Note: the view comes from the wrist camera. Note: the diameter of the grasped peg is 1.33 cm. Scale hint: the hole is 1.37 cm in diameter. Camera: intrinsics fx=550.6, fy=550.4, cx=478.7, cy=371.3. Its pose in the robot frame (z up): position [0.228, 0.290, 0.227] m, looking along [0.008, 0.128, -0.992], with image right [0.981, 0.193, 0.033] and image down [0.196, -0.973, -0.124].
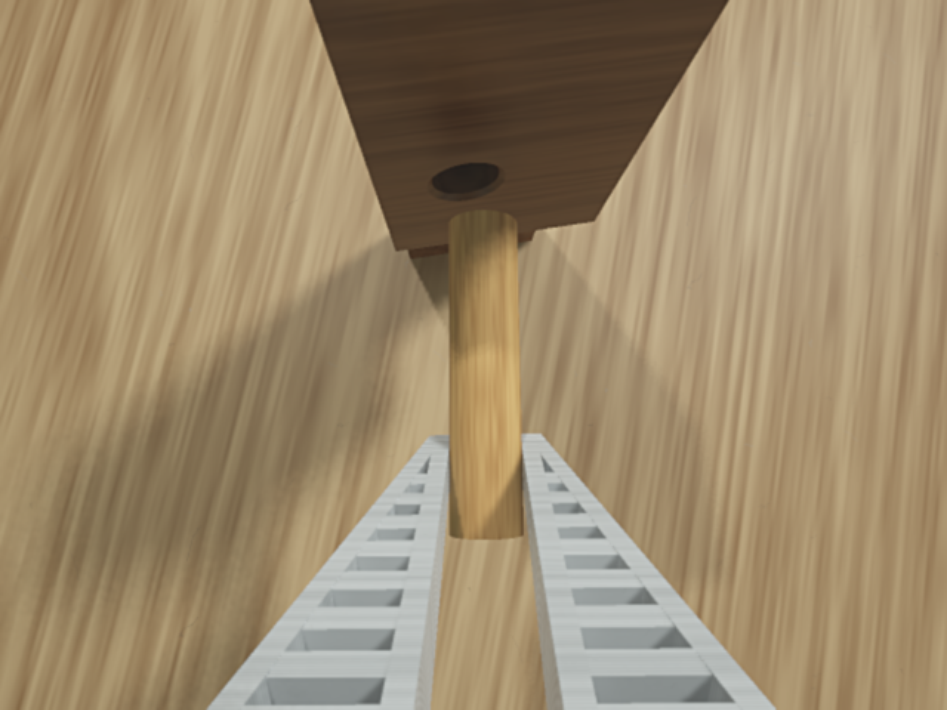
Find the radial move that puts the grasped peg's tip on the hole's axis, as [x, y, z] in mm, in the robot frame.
[-1.5, -0.6, -1.7]

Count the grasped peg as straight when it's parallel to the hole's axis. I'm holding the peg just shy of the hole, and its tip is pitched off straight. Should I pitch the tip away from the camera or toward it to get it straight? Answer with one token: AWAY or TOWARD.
TOWARD

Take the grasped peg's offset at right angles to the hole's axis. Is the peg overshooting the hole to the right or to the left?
right

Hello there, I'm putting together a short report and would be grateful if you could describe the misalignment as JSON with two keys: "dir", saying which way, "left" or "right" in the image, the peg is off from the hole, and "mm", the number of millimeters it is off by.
{"dir": "right", "mm": 1.7}

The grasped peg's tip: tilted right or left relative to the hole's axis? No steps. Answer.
Right

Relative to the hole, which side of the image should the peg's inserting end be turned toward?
Left

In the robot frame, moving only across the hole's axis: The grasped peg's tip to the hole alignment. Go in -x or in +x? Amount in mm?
-x, 1.5 mm

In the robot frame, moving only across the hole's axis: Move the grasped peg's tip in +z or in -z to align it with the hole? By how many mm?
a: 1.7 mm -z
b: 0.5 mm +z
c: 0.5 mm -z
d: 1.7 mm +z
a

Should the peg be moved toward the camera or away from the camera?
away from the camera

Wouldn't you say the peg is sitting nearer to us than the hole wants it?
Yes

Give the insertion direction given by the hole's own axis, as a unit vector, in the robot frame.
[-0.35, 0.94, 0.00]
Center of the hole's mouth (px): (466, 183)
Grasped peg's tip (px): (482, 225)
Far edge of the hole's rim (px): (469, 197)
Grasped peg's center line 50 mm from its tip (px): (486, 486)
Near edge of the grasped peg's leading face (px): (480, 210)
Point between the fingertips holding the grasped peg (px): (485, 446)
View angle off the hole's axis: 64 degrees
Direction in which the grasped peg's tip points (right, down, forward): [-0.01, -0.99, 0.16]

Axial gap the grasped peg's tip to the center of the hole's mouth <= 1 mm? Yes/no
No
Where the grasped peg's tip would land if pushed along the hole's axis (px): (474, 177)
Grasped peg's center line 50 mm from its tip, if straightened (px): (527, 481)
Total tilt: 9 degrees
